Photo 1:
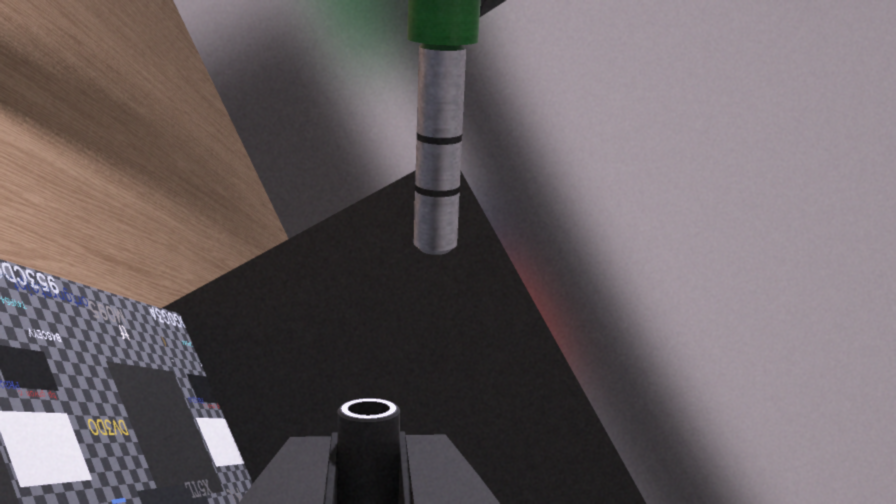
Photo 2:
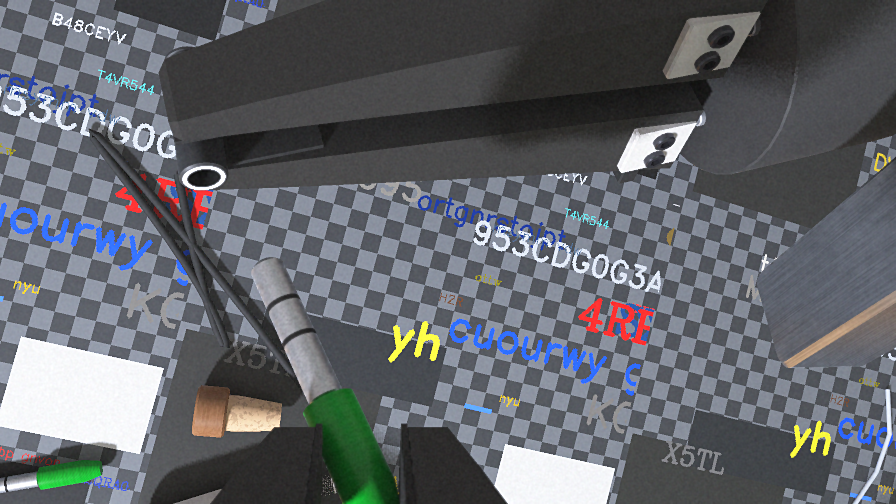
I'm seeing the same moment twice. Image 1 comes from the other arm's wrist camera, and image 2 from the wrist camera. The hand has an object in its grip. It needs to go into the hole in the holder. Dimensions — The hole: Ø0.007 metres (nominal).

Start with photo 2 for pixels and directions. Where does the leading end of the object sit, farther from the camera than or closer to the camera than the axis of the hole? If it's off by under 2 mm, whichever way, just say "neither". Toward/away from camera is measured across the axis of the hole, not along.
Closer
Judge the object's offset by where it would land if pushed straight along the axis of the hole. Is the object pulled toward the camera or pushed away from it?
pulled
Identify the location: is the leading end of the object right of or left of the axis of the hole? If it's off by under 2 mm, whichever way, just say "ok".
Right
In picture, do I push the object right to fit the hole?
No
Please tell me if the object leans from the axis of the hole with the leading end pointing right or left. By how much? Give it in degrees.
12.7° left
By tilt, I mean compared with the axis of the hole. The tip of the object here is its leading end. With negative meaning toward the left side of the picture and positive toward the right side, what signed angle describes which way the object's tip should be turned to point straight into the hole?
+12.7°
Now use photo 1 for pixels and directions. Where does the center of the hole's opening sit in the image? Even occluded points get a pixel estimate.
(368, 408)
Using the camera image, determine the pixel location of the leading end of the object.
(435, 248)
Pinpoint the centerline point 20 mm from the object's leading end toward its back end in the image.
(440, 114)
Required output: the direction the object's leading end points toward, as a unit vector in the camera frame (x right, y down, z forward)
[-0.04, 0.93, 0.37]
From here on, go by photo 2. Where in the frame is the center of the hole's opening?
(204, 178)
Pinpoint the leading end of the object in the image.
(265, 263)
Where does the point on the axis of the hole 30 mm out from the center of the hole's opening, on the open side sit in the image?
(222, 304)
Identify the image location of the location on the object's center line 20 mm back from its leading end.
(306, 353)
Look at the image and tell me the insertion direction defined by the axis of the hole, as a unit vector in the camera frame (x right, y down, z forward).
[-0.25, -0.86, 0.44]
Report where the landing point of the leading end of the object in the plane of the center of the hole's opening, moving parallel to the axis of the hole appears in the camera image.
(244, 145)
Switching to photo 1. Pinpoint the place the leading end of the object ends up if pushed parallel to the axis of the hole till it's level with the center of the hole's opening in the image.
(431, 429)
